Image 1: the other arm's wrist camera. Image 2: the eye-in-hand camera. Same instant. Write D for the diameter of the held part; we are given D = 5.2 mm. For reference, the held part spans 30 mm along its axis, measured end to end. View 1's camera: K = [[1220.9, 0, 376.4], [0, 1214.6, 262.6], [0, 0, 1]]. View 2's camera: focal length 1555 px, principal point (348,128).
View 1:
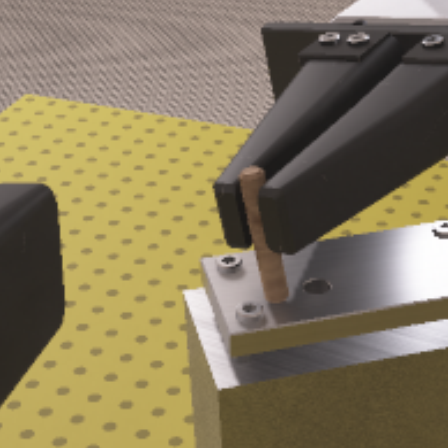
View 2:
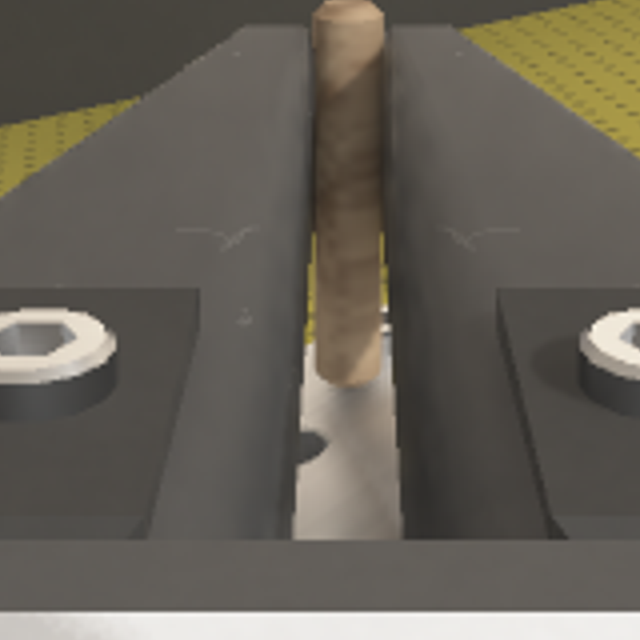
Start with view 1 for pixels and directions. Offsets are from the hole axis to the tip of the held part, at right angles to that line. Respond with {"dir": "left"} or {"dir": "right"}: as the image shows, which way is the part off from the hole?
{"dir": "left"}
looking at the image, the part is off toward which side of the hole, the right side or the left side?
the left side
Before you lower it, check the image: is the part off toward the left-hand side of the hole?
Yes
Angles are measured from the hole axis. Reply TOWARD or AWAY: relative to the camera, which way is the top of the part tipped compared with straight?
AWAY
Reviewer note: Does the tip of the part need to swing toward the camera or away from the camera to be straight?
The tip needs to swing 4° away from the camera.
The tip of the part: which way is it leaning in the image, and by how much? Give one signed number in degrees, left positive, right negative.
-9°
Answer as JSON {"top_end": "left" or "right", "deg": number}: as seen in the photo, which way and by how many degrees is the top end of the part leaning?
{"top_end": "left", "deg": 9}
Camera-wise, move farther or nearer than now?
Farther
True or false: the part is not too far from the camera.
True
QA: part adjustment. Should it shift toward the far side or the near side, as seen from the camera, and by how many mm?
Far side, 5.3 mm
